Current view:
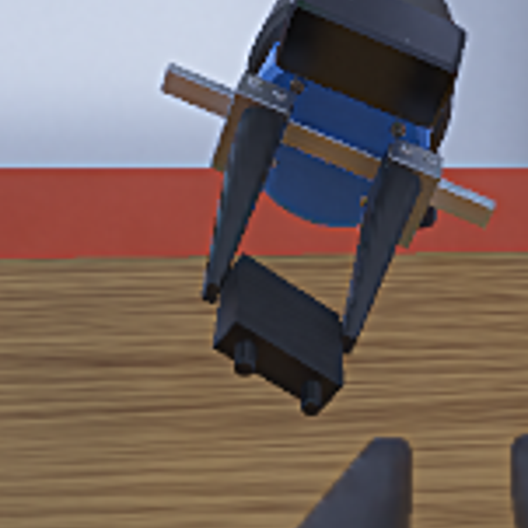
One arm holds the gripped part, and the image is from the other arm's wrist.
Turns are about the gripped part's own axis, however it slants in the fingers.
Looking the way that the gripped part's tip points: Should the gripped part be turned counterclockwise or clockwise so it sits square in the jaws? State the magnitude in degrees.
Clockwise, 16°
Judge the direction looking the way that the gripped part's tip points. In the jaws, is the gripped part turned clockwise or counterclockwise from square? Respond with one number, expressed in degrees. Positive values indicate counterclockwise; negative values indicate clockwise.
16
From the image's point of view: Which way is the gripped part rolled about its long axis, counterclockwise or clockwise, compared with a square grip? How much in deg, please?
Clockwise, 16°
